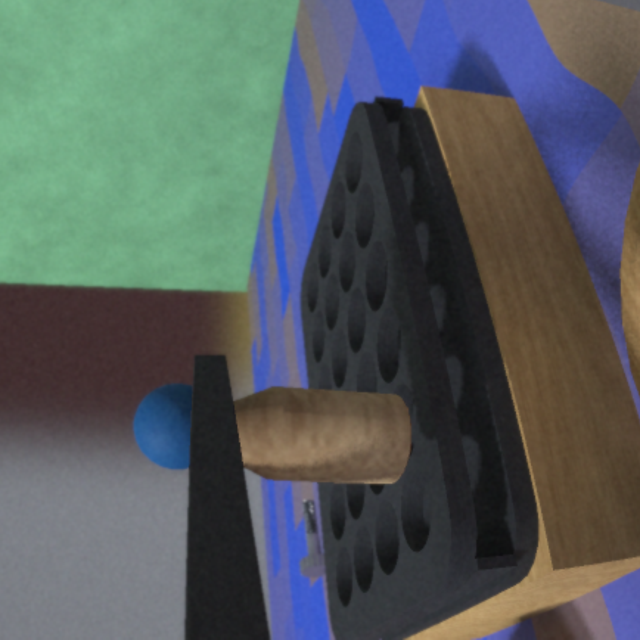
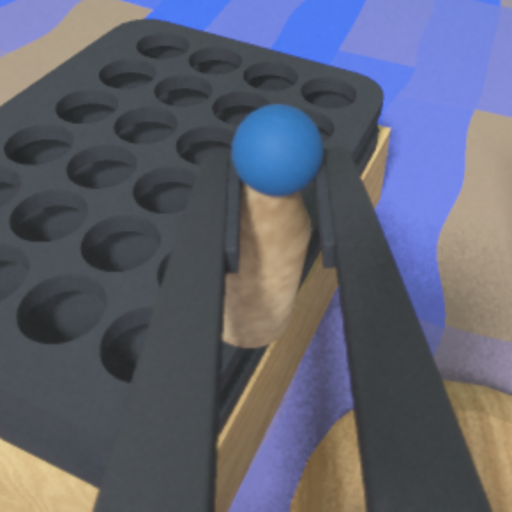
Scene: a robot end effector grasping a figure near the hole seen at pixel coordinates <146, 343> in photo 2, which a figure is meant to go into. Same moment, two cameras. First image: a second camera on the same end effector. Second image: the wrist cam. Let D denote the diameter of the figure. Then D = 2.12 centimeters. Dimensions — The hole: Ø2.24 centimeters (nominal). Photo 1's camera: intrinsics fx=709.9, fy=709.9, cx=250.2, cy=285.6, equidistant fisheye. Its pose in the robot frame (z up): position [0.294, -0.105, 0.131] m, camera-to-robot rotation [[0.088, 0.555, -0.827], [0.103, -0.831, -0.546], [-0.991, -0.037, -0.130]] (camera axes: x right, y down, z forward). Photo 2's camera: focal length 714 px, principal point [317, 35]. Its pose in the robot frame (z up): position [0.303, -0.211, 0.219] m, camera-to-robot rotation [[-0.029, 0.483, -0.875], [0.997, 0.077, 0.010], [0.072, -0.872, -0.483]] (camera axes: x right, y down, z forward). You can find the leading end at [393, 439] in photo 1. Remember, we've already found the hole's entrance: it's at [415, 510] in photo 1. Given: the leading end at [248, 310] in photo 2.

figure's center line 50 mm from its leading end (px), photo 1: [181, 426]
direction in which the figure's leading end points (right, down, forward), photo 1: [0.97, 0.11, 0.20]
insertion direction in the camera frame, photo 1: [0.99, 0.04, 0.13]
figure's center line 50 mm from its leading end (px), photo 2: [277, 153]
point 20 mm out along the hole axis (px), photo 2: [142, 286]
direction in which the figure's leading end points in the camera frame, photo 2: [-0.17, 0.85, 0.50]
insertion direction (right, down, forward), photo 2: [-0.07, 0.87, 0.48]
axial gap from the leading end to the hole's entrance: 11.8 mm
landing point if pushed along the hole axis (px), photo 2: [247, 342]
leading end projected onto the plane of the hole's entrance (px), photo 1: [439, 437]
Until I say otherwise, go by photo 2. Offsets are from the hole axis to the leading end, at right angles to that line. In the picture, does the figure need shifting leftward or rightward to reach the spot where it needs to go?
It needs shifting leftward.
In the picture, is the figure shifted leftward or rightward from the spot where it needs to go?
It's shifted rightward.
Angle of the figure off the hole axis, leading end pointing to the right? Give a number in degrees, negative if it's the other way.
-5
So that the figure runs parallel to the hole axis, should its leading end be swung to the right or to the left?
right
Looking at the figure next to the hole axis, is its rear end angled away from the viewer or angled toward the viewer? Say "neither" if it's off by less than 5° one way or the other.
neither
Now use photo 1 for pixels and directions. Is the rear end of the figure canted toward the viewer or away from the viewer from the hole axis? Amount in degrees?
toward, 5°
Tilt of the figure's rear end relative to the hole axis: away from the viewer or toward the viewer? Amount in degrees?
toward, 5°
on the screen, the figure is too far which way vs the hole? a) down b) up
b
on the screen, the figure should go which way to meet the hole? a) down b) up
a
